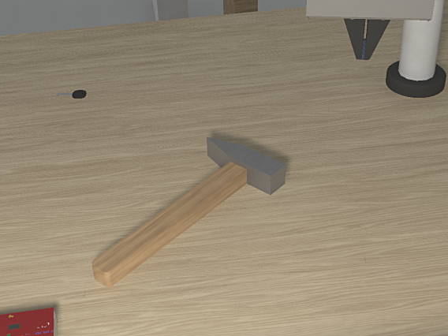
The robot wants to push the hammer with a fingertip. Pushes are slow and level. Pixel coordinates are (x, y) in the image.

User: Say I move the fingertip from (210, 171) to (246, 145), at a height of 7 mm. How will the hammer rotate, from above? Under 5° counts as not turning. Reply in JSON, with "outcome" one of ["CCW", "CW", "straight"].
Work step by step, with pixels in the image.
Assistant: In the image, it goes mostly right.
The center of mass is at (240, 171). Projected to the push's height, it's at (240, 176).
The push's line passes above the center of mass.
Pushing right, above the center of mass, turns it clockwise.
Answer: {"outcome": "CW"}
